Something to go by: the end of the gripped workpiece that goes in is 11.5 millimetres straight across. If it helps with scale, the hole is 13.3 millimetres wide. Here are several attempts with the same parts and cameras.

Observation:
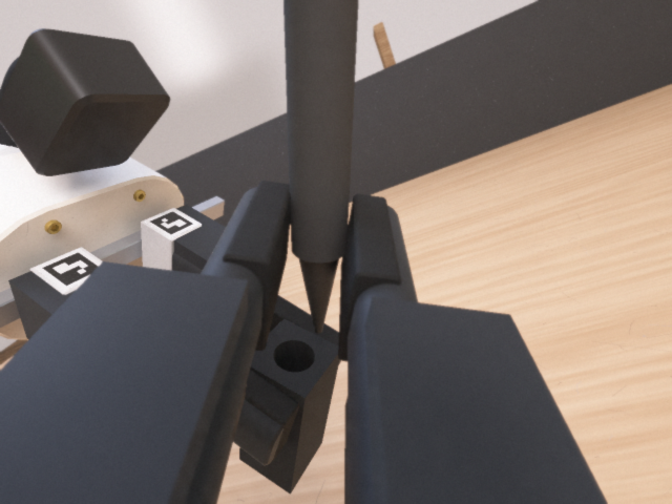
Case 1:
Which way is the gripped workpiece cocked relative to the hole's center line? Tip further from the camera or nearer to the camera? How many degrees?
Nearer, 3.2°
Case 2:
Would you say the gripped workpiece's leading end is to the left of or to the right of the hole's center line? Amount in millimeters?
Right, 6.4 mm
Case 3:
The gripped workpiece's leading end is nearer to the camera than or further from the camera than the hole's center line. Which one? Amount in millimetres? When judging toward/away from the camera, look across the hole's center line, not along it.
Nearer, 1.1 mm

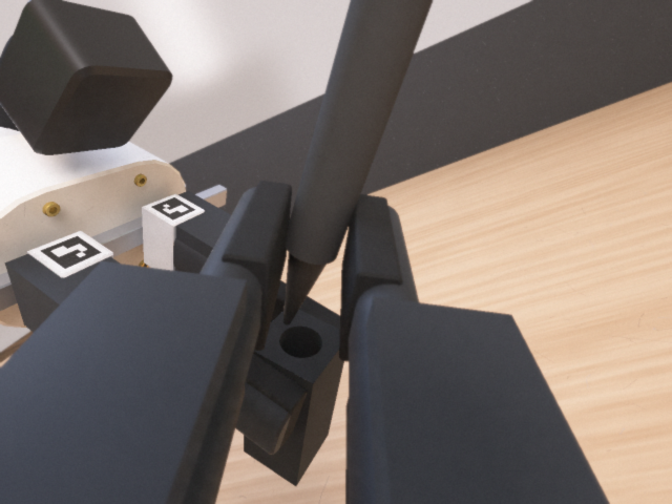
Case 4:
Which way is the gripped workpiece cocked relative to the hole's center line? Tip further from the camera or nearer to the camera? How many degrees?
Further, 0.8°
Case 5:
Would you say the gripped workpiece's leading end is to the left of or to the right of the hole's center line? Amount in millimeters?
Left, 5.0 mm
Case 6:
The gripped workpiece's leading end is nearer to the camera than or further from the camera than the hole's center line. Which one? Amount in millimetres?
Further, 1.6 mm

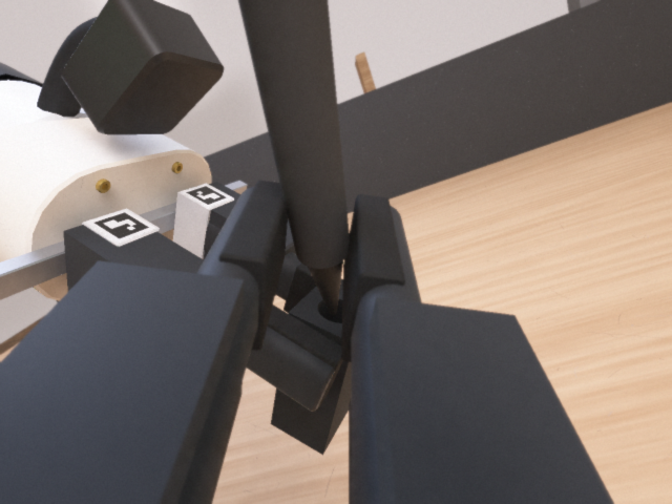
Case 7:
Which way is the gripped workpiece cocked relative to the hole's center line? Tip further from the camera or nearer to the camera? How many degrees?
Further, 17.6°
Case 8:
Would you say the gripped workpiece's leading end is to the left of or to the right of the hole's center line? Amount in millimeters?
Left, 1.0 mm
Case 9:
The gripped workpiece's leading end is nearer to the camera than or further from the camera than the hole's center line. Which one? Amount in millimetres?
Nearer, 6.8 mm

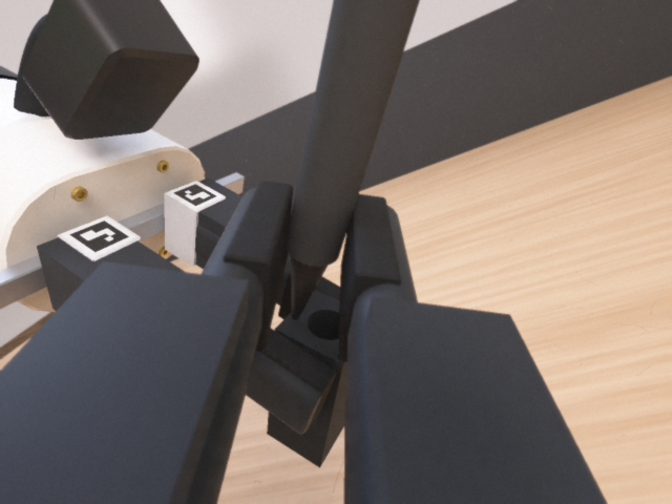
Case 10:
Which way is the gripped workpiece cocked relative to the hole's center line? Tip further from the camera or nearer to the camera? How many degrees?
Further, 5.1°
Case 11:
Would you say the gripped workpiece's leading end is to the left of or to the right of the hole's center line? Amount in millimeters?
Left, 10.5 mm
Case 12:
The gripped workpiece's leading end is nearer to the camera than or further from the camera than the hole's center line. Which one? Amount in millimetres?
Further, 0.1 mm

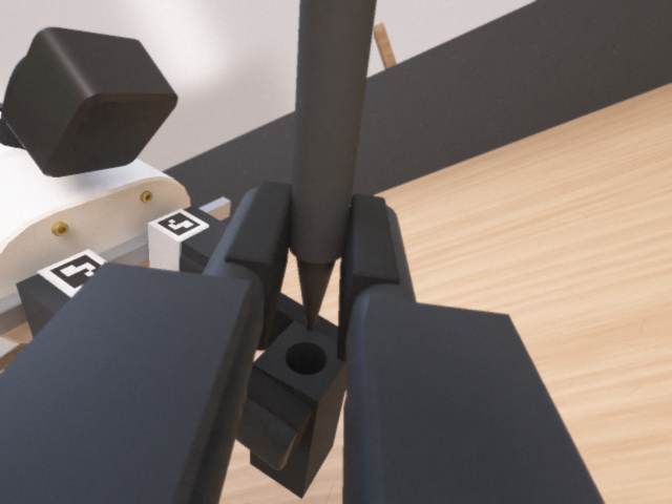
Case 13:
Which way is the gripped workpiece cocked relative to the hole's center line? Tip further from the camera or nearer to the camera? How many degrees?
Nearer, 1.5°
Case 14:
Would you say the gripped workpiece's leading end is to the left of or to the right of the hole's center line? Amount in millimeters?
0.0 mm
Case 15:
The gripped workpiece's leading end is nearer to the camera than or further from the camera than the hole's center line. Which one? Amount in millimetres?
Further, 1.5 mm

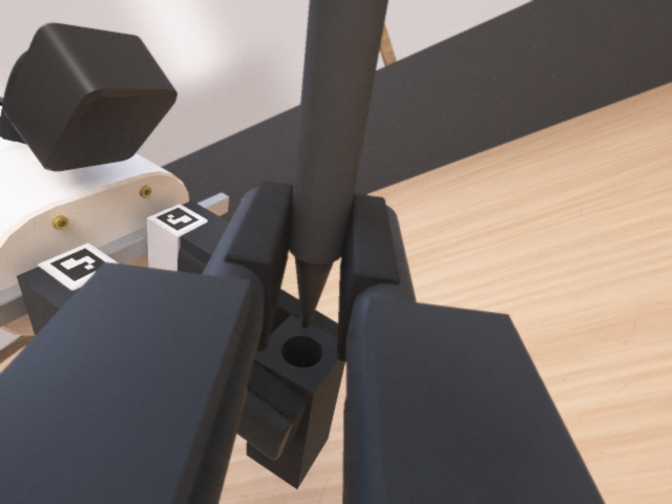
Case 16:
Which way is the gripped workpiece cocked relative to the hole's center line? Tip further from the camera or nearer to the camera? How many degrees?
0.0°
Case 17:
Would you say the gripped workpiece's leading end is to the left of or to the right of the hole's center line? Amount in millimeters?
0.0 mm
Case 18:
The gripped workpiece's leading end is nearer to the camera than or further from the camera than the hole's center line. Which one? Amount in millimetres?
0.0 mm

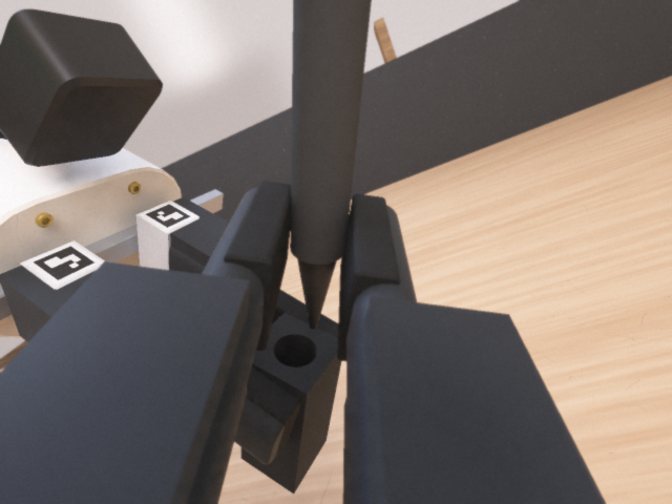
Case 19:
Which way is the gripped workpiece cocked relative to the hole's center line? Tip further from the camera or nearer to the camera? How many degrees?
Nearer, 0.1°
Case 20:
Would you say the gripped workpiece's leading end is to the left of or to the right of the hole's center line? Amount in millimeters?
Right, 4.6 mm
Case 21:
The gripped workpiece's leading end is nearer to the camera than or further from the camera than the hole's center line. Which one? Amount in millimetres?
Further, 3.4 mm

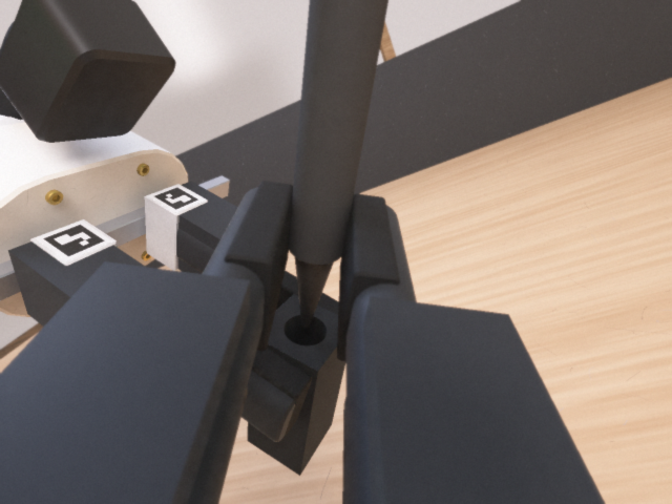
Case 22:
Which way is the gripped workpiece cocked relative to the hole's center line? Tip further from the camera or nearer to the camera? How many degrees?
0.0°
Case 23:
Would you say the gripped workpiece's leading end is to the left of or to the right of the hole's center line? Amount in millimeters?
Left, 0.2 mm
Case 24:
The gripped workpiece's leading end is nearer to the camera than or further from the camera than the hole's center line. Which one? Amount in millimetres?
Nearer, 0.3 mm
